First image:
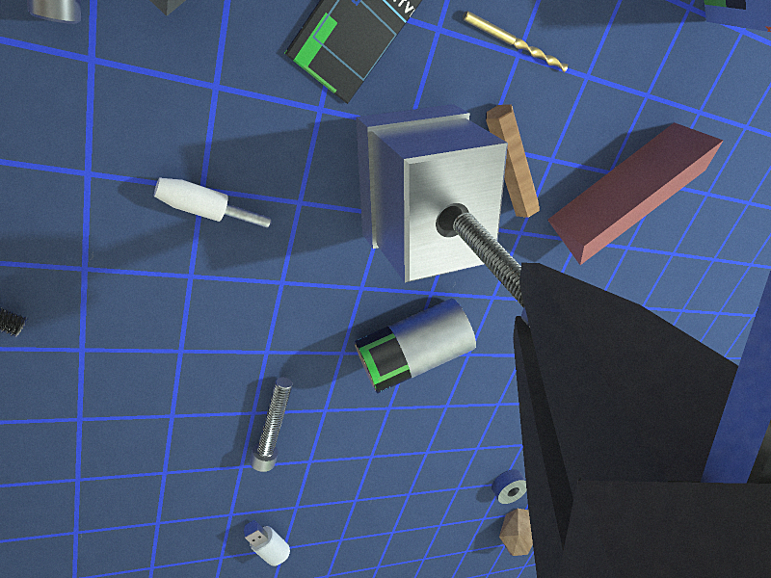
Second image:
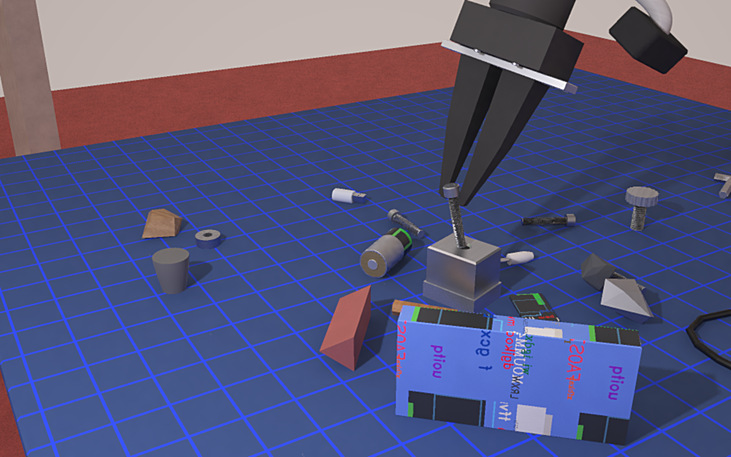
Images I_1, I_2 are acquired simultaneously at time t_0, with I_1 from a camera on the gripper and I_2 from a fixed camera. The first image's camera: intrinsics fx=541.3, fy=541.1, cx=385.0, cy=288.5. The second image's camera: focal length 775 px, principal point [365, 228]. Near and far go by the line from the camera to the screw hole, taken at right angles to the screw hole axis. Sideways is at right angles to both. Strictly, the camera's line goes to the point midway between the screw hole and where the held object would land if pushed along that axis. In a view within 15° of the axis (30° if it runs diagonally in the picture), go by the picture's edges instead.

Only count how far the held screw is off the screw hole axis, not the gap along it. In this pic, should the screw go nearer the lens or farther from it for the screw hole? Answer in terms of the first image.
Nearer
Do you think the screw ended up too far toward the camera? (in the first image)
No
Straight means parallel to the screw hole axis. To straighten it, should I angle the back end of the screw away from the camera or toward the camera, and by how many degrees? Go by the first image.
Toward the camera, 11 degrees
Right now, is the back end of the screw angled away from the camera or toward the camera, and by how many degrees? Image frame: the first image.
Away from the camera, 11 degrees
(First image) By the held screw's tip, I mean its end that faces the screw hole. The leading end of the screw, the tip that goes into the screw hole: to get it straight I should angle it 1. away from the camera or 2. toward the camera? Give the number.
1
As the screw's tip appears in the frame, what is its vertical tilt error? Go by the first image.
Tip tilted up
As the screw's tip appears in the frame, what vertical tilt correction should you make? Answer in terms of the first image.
Tip tilted down
